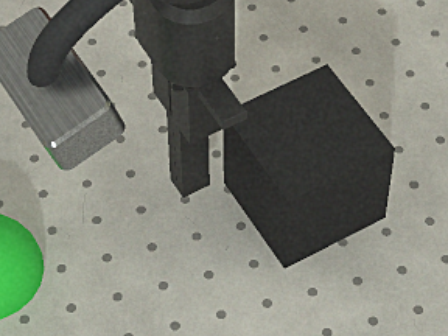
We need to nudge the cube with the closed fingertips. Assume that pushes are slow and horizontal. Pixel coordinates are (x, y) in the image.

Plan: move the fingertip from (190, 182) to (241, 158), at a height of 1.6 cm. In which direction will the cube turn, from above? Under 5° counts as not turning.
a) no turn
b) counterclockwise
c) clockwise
c
